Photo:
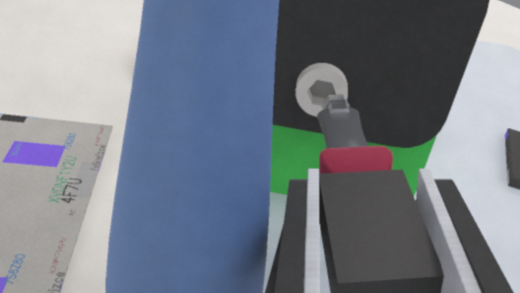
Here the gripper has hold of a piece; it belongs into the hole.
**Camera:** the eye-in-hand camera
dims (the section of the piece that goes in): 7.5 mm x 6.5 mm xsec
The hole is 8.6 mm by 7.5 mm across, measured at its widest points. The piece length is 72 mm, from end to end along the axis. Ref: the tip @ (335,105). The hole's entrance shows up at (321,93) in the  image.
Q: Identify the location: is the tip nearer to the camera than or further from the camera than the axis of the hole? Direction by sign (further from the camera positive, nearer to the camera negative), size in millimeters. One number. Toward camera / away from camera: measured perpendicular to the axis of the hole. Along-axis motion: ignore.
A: -0.1
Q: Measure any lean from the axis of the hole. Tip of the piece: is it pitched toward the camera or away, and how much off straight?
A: Toward, 2°
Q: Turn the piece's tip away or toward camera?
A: away
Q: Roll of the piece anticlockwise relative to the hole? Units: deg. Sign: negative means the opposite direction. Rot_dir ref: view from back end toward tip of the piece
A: 12
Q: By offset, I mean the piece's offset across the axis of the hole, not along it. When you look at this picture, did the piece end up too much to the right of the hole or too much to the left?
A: right
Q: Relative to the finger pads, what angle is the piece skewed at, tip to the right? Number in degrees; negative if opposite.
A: -6
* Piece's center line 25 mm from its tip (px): (348,153)
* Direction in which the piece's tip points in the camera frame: [-0.10, -0.59, 0.80]
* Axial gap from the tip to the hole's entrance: 8.0 mm
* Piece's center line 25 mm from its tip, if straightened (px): (338,151)
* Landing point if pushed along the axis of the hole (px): (334,92)
